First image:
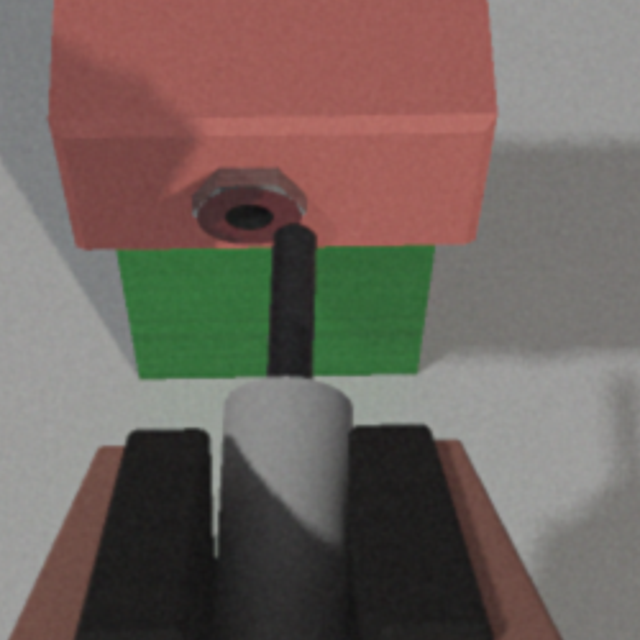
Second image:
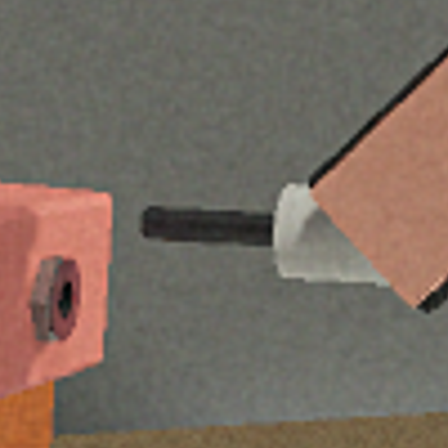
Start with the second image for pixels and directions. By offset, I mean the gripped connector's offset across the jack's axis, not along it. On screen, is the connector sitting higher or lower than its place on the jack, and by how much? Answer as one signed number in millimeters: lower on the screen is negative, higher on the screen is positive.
+10.1 mm
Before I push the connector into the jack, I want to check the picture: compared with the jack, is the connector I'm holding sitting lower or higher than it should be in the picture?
higher
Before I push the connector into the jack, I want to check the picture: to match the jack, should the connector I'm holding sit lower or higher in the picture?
lower
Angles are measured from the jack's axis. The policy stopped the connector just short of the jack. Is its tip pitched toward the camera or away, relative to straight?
Its tip is pitched away from the camera.
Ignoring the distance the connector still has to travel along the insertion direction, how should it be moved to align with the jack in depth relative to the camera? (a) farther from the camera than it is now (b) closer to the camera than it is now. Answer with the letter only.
b
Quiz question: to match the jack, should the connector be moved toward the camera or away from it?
Toward it
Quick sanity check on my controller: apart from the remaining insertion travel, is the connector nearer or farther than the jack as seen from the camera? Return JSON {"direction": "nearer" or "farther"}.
{"direction": "farther"}
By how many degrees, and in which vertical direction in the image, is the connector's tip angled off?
2° down
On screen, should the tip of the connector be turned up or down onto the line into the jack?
up
